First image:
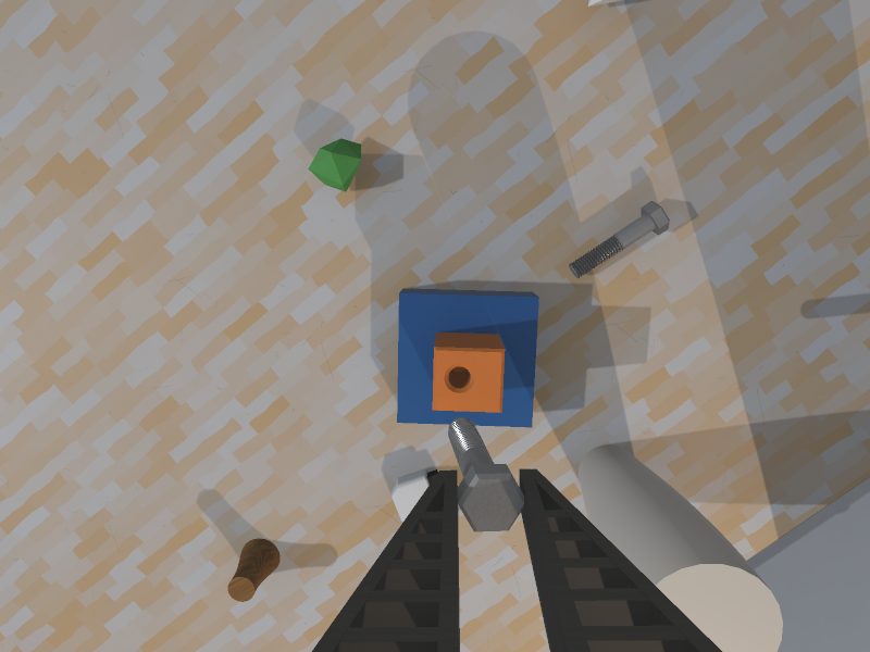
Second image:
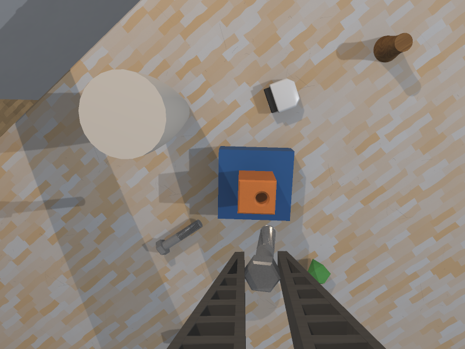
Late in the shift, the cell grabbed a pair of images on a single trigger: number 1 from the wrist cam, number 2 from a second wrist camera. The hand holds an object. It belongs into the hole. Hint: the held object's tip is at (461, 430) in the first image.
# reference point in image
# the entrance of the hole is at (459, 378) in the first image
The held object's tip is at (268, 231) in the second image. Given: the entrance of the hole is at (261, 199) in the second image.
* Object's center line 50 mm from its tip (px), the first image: (489, 495)
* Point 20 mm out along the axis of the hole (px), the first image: (459, 390)
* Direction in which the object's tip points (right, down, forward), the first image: [-0.10, -0.16, 0.98]
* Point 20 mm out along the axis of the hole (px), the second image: (263, 206)
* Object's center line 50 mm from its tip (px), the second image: (262, 272)
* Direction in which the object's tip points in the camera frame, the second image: [0.17, -0.22, 0.96]
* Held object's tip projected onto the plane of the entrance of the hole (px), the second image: (261, 199)
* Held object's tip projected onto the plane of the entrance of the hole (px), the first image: (459, 378)

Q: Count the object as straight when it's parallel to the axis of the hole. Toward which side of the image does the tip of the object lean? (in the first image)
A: Left

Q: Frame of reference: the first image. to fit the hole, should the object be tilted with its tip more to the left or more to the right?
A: right

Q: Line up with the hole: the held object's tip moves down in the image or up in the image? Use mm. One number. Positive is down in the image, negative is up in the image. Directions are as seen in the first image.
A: 0.0
